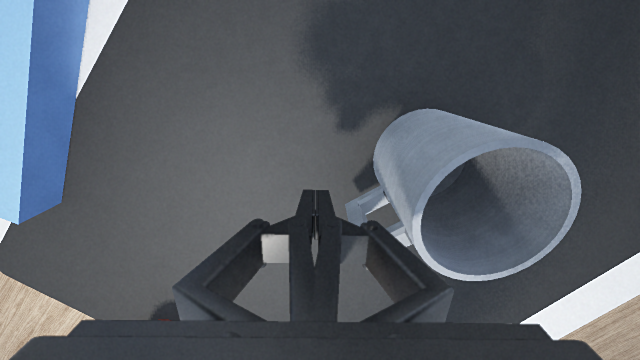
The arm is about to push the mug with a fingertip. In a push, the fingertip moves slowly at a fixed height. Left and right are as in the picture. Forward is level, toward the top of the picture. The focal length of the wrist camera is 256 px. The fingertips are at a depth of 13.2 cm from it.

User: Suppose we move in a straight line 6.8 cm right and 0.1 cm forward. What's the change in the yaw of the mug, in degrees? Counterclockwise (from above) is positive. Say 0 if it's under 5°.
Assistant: 0

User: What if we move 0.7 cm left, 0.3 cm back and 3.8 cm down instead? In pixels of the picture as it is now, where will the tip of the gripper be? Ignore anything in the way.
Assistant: [305, 178]

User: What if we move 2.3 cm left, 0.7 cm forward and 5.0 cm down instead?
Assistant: [282, 158]
